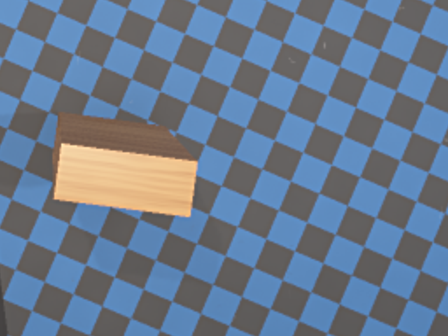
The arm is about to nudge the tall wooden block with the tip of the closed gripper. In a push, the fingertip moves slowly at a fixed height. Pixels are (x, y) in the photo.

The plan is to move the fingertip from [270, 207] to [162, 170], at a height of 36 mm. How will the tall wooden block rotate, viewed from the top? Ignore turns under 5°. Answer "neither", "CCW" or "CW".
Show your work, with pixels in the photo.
In the photo, it goes mostly left.
The center of mass is at [116, 157].
The push's line passes through the center of mass.
Pushing left, through the center of mass, slides it with almost no turn.
Answer: neither
